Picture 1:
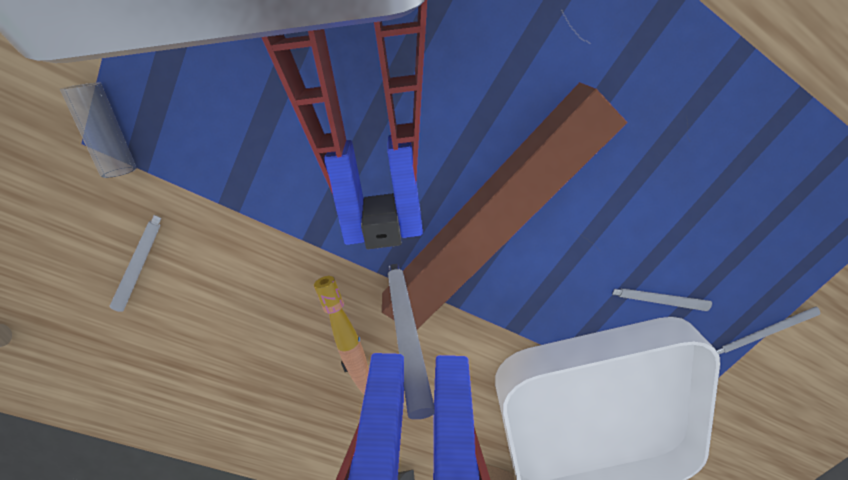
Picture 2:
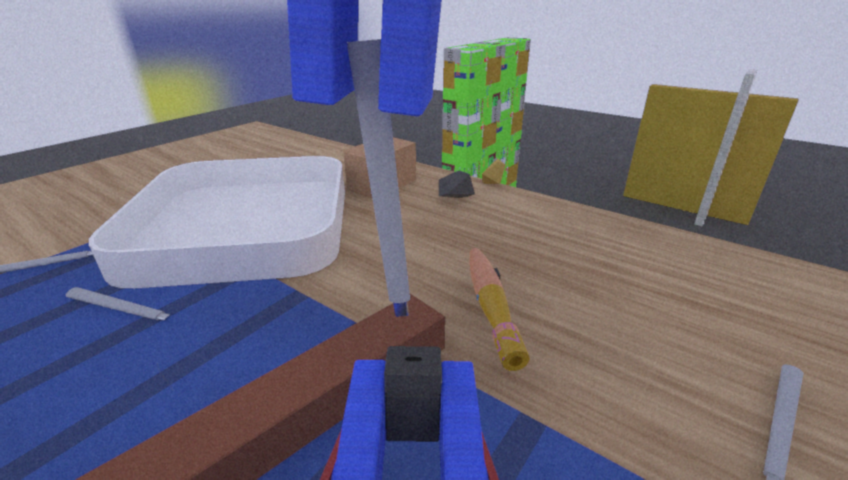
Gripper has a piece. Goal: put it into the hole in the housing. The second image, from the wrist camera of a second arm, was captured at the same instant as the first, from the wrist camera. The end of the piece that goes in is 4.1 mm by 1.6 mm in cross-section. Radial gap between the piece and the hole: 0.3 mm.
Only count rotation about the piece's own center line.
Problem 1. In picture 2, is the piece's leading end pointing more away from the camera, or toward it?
Away

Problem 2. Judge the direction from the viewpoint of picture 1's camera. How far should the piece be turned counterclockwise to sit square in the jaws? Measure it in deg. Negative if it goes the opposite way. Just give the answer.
-5

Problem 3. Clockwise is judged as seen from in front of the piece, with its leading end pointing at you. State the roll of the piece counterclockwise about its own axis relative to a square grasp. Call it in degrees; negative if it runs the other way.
-5
